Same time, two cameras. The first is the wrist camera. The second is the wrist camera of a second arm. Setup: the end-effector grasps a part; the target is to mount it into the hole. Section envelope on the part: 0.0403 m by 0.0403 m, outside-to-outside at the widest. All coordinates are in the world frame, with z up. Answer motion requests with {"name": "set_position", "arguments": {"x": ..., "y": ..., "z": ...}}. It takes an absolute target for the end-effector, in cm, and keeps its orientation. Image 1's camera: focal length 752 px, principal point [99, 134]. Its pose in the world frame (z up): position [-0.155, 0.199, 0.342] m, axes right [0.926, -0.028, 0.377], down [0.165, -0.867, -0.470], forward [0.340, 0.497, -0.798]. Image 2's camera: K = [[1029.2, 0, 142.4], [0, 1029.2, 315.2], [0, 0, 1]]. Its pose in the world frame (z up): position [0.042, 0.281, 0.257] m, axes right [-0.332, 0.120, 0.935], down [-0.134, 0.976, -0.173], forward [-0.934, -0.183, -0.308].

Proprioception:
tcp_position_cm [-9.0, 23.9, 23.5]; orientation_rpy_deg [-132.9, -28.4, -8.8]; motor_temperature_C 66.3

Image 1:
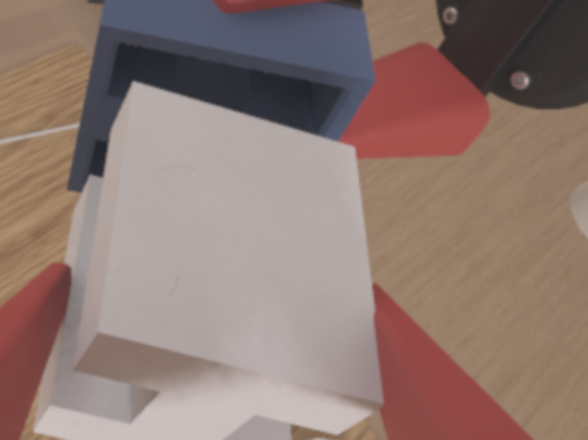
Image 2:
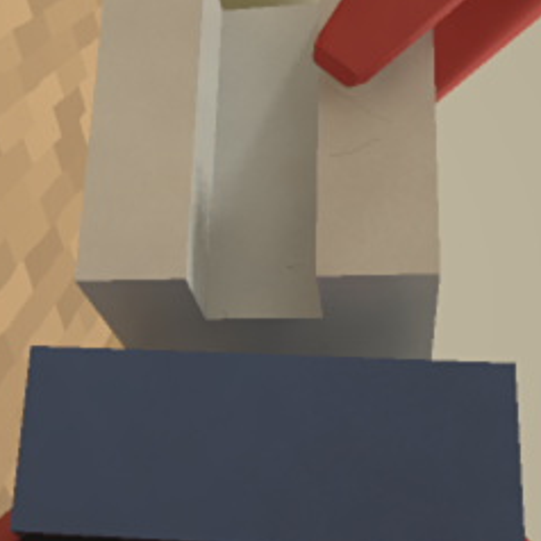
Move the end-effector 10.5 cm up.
{"name": "set_position", "arguments": {"x": -9.0, "y": 23.9, "z": 34.0}}

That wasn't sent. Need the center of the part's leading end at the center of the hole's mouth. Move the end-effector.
{"name": "set_position", "arguments": {"x": -8.8, "y": 24.9, "z": 23.3}}
